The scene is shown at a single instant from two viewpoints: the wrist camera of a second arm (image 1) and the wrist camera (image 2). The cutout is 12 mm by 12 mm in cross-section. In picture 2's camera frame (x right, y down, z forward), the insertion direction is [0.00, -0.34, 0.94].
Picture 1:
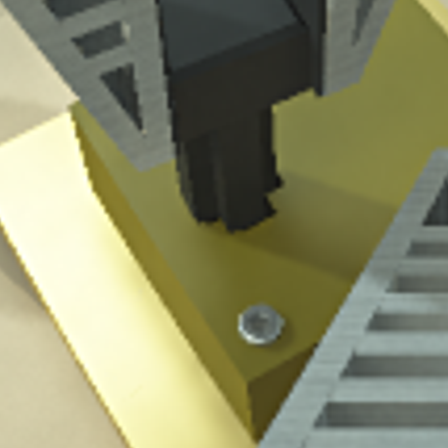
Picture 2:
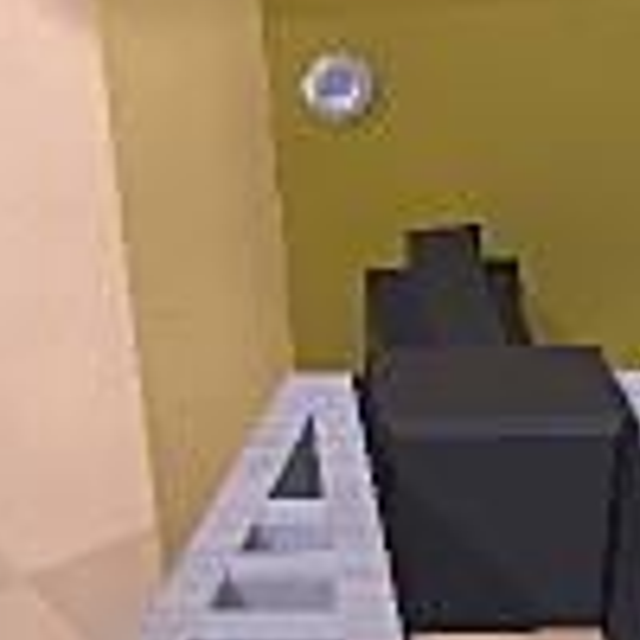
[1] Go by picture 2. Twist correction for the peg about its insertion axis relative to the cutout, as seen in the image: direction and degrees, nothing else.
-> counterclockwise 5.6°

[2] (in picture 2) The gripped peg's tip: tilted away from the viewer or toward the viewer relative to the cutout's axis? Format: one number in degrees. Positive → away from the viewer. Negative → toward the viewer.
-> 0.0

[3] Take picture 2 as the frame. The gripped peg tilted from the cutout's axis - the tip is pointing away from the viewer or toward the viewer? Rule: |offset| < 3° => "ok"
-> ok
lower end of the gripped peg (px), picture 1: (229, 193)
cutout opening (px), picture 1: (237, 190)
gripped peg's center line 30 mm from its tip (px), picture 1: (214, 57)
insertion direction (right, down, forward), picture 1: [-0.04, 0.61, 0.79]
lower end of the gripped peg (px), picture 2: (434, 296)
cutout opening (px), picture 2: (449, 294)
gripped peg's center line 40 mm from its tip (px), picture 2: (498, 529)
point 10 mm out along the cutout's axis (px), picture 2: (463, 343)
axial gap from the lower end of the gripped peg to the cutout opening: 0 mm
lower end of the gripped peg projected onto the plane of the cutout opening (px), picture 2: (434, 295)
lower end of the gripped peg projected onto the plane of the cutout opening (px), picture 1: (229, 194)
